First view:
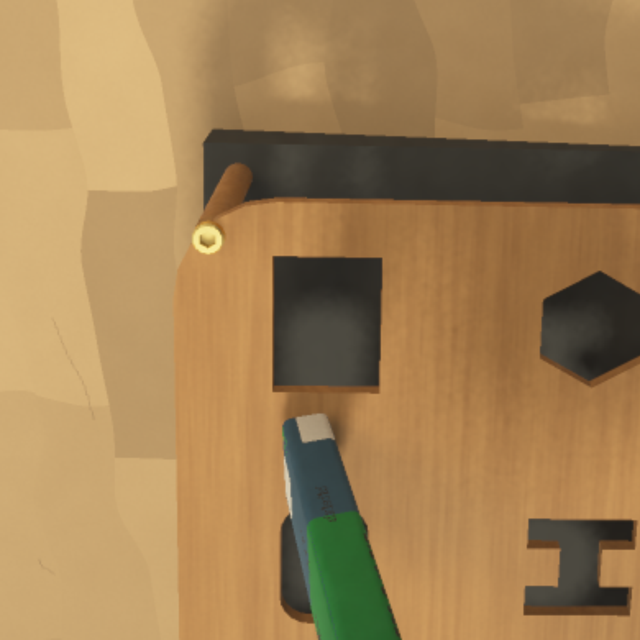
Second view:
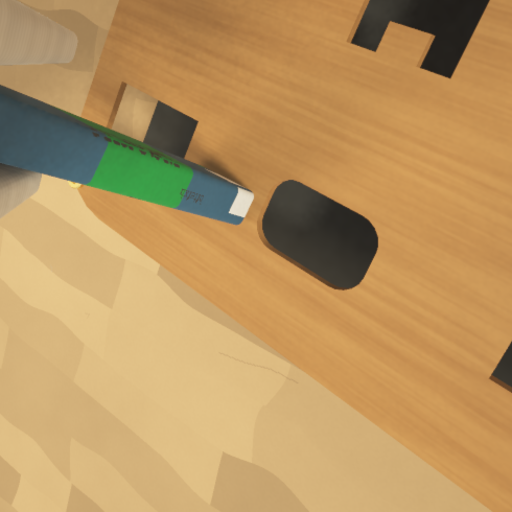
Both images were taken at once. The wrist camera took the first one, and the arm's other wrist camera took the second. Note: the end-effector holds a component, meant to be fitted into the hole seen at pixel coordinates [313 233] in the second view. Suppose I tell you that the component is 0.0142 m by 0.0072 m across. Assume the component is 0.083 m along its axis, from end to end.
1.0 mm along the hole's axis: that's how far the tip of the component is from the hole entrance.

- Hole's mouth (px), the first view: (323,565)
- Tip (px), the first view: (307,457)
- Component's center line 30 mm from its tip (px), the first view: (344,594)
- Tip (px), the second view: (217,194)
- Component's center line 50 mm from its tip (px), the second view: (49,137)
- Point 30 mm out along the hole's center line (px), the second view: (224,257)
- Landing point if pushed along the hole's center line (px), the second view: (219,193)
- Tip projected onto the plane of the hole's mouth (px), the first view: (307,454)
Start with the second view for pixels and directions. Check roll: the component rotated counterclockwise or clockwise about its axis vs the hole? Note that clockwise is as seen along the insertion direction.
Counterclockwise
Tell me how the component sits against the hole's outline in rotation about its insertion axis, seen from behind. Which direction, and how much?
Counterclockwise, 3 degrees
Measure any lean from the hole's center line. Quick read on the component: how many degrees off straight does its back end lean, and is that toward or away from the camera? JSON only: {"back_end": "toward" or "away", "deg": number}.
{"back_end": "toward", "deg": 8}
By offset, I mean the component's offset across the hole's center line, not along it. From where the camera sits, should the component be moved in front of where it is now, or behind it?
in front
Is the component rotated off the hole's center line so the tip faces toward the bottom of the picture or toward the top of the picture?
Down
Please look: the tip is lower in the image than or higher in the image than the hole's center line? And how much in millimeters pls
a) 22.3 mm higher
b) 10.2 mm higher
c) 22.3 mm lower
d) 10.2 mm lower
b
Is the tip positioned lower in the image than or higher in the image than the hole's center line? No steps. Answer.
Higher
